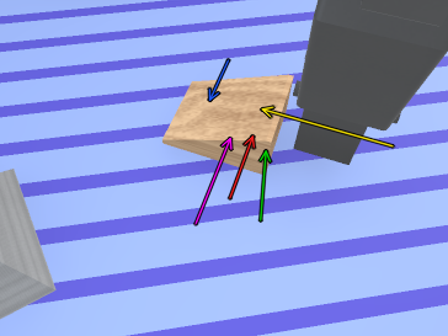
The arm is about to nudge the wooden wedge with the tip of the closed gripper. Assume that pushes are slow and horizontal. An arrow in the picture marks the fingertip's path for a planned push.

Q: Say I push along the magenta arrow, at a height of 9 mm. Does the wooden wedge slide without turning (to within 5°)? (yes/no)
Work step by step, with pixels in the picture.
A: The push goes from [195, 223] to [230, 138].
In the picture, it goes mostly up.
The center of mass is at [239, 119].
The push's line passes through the center of mass.
Pushing up, through the center of mass, slides it with almost no turn.
Answer: yes
